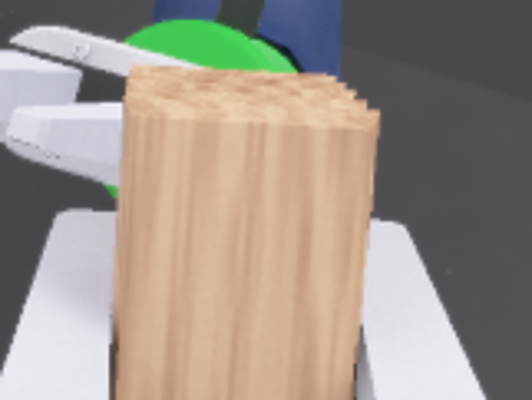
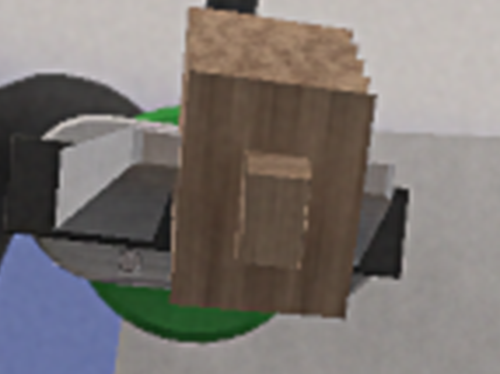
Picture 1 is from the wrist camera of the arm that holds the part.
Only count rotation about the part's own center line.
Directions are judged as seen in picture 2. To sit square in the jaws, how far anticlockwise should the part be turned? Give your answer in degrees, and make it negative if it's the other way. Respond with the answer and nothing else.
-2
